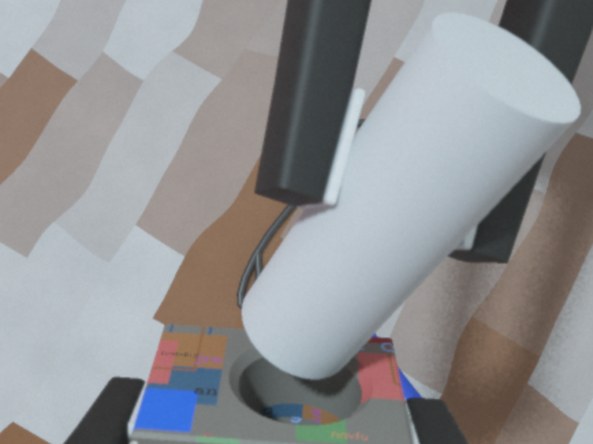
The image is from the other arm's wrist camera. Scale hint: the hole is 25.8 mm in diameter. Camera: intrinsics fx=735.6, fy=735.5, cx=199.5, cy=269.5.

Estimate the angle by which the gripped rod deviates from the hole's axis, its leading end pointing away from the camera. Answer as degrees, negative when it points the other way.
17
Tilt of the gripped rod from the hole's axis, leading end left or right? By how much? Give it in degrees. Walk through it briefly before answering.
Leading end at (296, 327)
50 mm back along its center line: (435, 153)
If it were straight, that would be at (312, 90)
The difference has a component of 123.2 px right
At about 5.96 px/mm, that's 123.2 / 5.96 = 20.7 mm
Its tail end leans asin(20.7 / 50) = 24° that way, so its leading end points left
So: Left, 24 degrees
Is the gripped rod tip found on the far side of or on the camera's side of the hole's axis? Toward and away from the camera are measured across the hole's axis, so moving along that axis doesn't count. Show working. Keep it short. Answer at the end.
Leading end at (296, 327), hole at (300, 379)
Gap along the axis ≈ 8.3 mm
Pushed straight in, it lands at (294, 360)
Its miss has a component of 18.2 px away from the camera
Scale that way ≈ 2.74 px/mm
Offset = 18.2 / 2.74 = 6.6 mm
So: Far side
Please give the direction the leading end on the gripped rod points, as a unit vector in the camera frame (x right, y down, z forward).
[-0.36, 0.62, 0.69]
